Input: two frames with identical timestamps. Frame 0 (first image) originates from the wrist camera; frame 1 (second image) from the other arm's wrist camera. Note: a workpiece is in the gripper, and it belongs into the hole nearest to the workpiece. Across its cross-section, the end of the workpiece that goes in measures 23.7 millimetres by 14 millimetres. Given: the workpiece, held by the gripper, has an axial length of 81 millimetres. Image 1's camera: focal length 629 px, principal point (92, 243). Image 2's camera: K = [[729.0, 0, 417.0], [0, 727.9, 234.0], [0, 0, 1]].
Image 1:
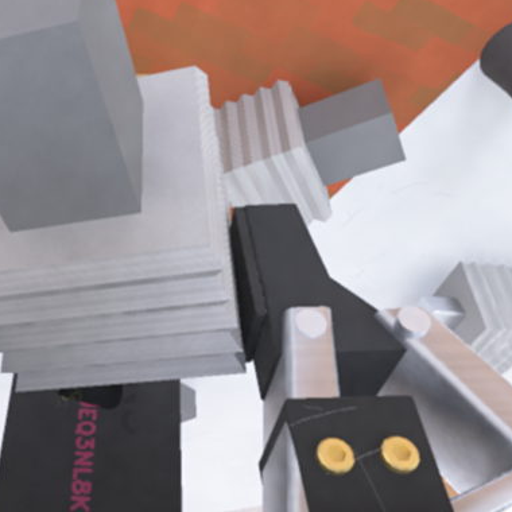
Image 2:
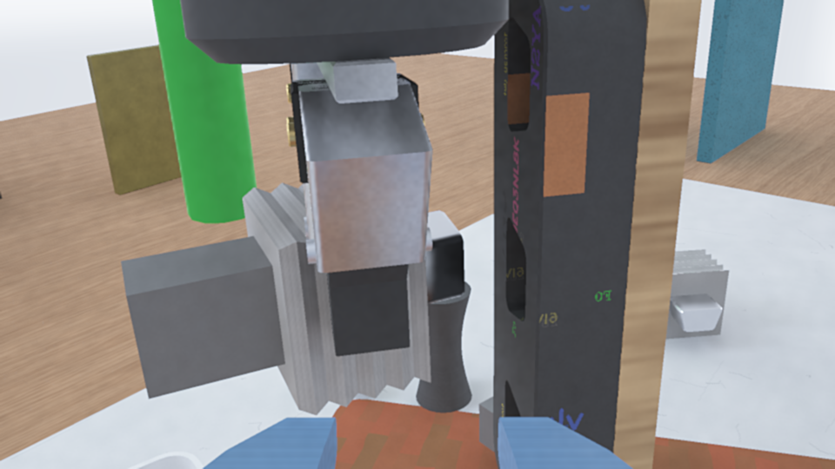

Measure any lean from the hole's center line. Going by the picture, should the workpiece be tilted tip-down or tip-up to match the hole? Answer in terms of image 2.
tip-down

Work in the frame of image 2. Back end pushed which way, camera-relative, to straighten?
Away from the camera.

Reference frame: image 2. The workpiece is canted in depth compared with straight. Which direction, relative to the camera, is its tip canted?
Away from the camera

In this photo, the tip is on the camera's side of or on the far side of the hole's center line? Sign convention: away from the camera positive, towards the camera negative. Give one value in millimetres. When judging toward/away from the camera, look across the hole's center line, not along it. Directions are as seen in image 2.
+12

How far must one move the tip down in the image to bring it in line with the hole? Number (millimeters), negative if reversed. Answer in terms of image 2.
+6
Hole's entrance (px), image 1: (88, 355)
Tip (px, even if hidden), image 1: (147, 328)
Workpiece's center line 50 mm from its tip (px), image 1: (80, 163)
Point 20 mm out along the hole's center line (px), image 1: (83, 307)
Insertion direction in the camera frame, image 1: [0.04, 0.64, 0.77]
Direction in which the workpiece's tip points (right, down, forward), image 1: [0.28, 0.63, 0.72]
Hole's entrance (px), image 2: (515, 274)
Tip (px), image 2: (453, 257)
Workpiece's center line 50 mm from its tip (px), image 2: (268, 298)
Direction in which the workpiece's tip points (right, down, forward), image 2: [0.91, -0.19, 0.36]
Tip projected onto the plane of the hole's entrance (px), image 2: (500, 252)
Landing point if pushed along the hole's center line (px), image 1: (145, 358)

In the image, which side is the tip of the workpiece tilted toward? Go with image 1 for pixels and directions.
Right

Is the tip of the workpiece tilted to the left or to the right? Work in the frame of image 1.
The tip is tilted to the right.

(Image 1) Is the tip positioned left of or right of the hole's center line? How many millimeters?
Right, 14 mm
